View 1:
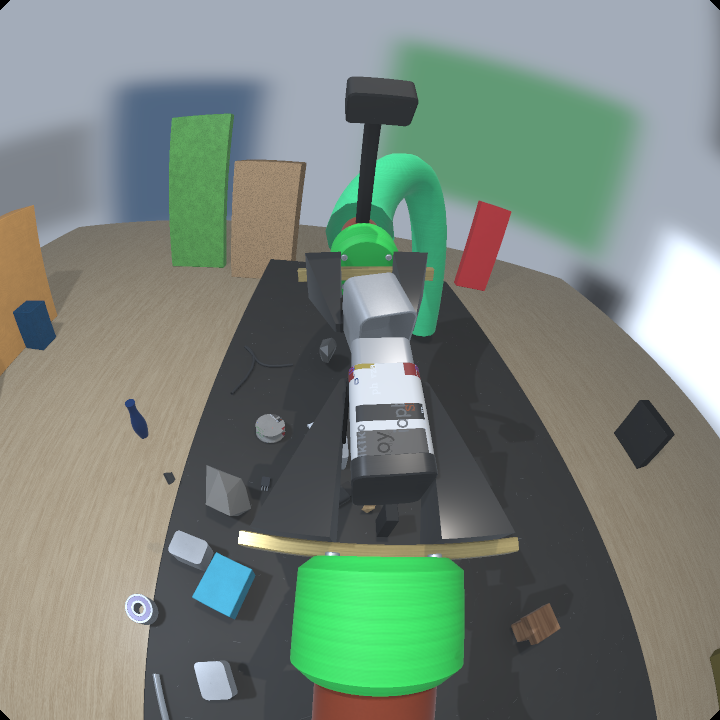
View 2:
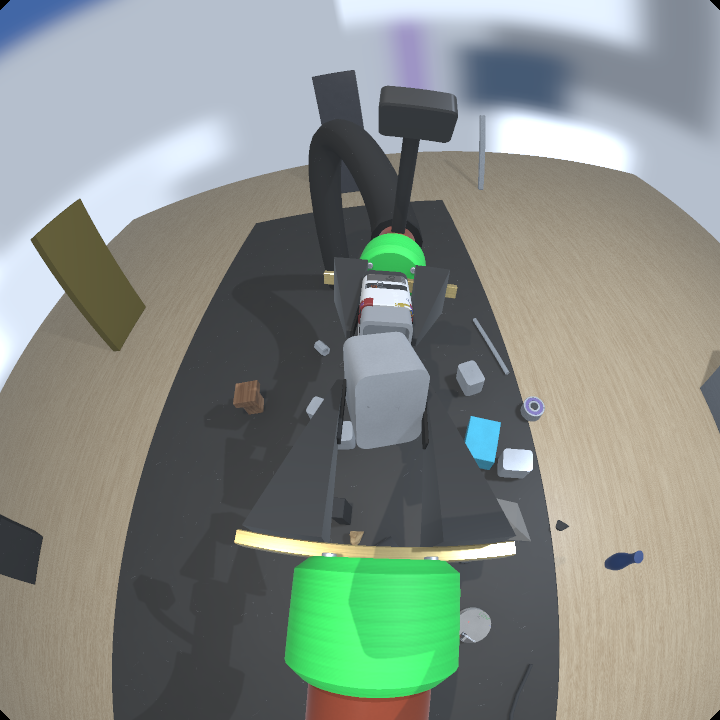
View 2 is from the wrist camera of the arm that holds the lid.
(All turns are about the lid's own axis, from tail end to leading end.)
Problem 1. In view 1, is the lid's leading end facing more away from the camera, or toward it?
Toward

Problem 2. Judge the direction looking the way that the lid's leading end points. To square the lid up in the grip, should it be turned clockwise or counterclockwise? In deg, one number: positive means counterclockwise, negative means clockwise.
-3
